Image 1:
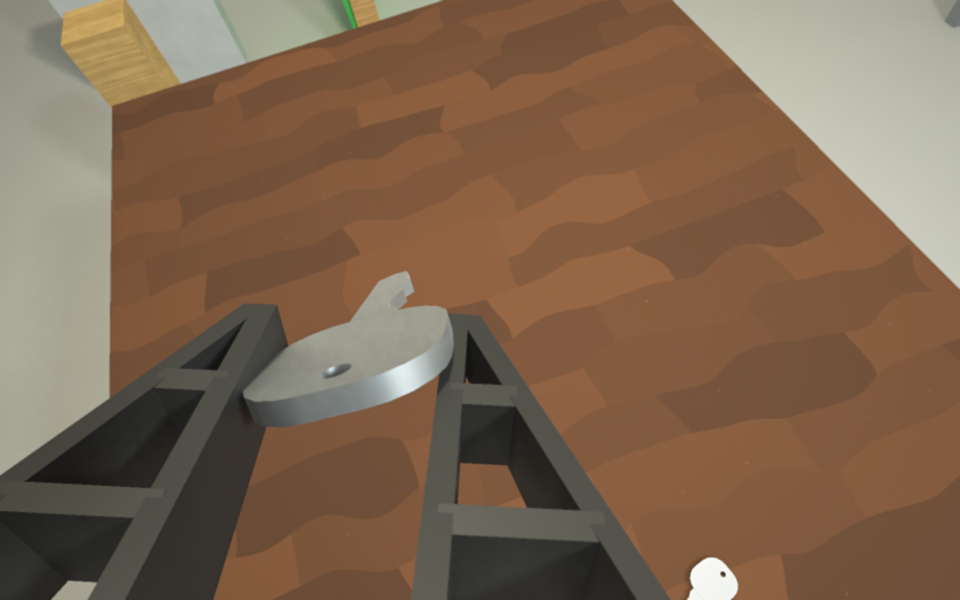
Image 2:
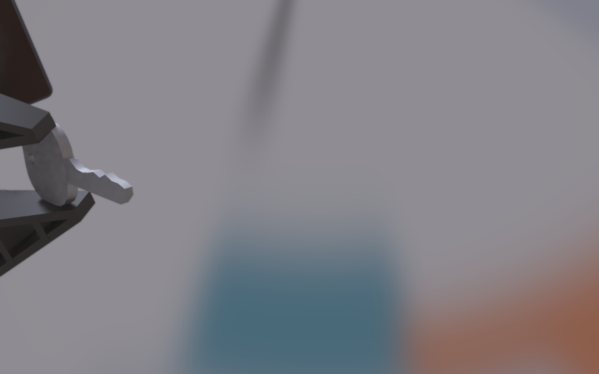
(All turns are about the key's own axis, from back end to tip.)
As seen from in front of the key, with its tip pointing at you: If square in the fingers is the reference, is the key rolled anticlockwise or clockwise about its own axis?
clockwise

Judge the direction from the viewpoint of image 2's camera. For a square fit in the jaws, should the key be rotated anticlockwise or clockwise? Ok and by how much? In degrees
anticlockwise, 18.0°

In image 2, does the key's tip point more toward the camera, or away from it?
toward

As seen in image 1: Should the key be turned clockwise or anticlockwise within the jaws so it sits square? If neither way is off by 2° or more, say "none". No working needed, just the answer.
clockwise
